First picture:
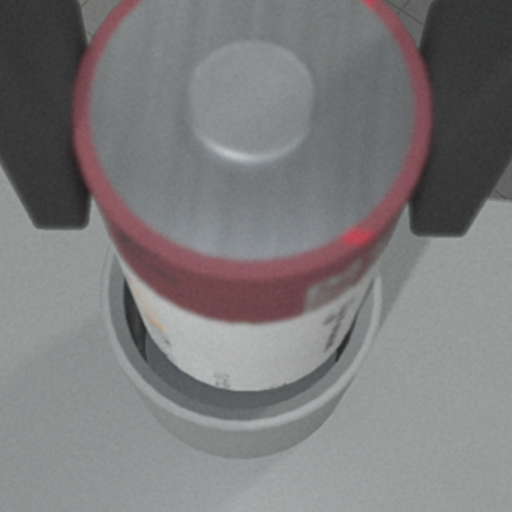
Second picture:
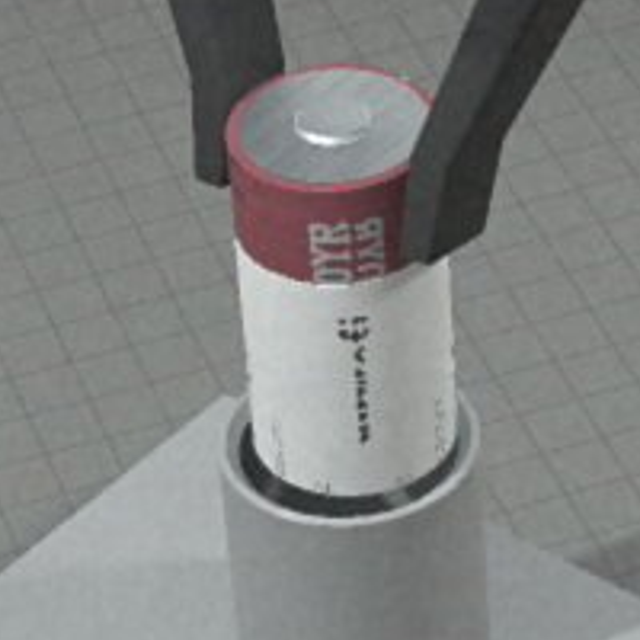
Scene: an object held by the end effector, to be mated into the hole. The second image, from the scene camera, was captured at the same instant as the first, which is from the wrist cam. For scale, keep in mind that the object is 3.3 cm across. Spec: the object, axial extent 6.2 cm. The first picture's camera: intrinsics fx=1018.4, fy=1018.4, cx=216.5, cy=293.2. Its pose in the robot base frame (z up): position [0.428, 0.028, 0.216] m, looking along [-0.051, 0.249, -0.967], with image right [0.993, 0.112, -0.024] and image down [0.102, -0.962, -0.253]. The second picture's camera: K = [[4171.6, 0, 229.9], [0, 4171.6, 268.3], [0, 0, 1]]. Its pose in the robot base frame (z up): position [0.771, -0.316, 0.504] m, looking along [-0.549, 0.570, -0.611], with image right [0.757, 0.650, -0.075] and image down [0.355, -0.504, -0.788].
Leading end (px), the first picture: [247, 282]
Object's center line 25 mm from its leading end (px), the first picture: [248, 229]
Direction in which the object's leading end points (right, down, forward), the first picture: [0.02, 0.25, 0.97]
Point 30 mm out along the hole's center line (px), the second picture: [337, 291]

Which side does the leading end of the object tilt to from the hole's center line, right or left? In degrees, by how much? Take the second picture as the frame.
0 deg
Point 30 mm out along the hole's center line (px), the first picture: [240, 224]
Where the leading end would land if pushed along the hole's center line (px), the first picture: [247, 284]

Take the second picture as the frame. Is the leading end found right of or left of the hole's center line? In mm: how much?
1 mm right
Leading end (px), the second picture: [354, 430]
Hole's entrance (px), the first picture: [240, 288]
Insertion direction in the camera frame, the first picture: [0.02, 0.25, 0.97]
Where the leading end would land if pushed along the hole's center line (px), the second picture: [355, 436]
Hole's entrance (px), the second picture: [348, 436]
